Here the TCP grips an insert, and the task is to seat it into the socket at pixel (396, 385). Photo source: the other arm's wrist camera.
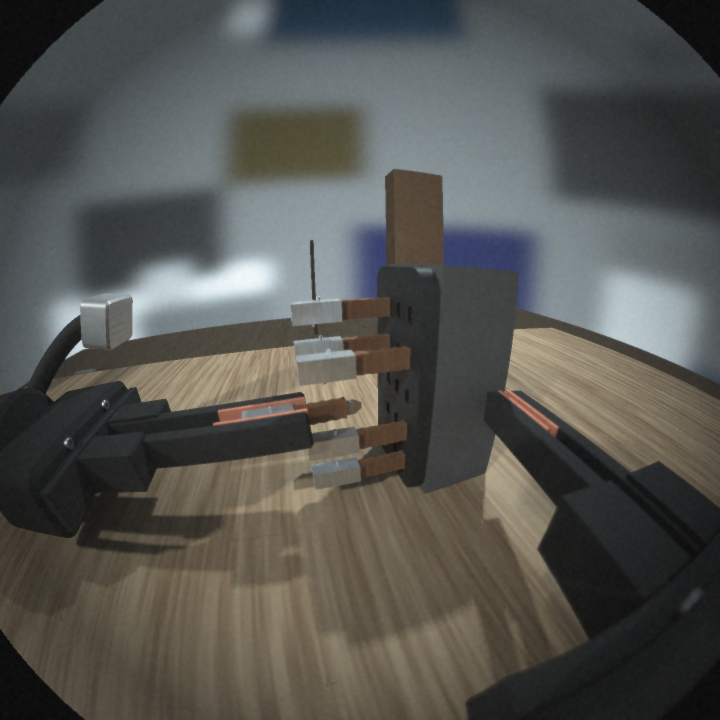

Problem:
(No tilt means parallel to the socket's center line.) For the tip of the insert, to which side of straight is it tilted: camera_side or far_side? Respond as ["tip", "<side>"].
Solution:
["tip", "far_side"]

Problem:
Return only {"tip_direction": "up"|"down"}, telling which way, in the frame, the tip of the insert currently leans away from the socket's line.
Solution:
{"tip_direction": "up"}

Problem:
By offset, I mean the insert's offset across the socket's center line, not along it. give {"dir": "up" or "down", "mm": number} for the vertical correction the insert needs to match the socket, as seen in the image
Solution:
{"dir": "up", "mm": 5.4}
